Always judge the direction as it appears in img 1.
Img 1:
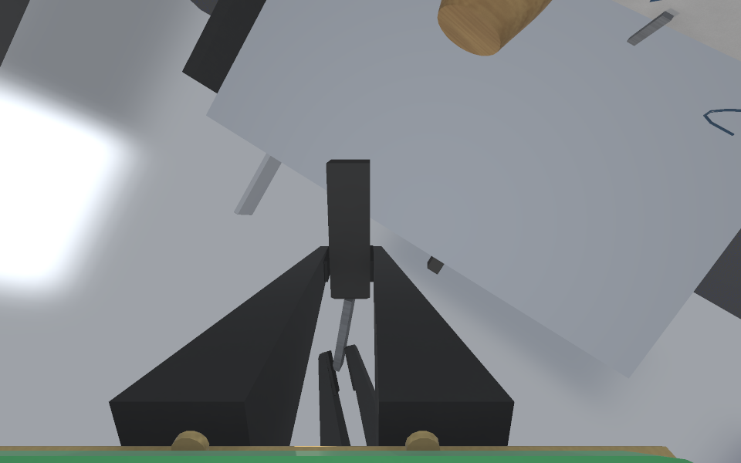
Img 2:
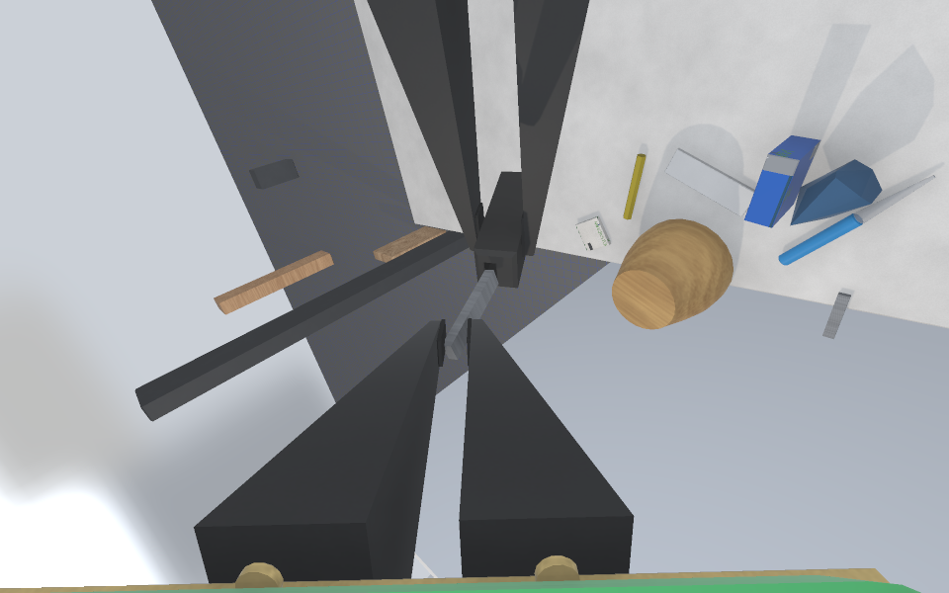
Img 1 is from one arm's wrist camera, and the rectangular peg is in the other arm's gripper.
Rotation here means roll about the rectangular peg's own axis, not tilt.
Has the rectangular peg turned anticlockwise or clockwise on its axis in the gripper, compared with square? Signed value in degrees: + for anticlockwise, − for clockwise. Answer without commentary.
-17
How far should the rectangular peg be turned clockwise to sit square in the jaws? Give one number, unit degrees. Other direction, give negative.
-17
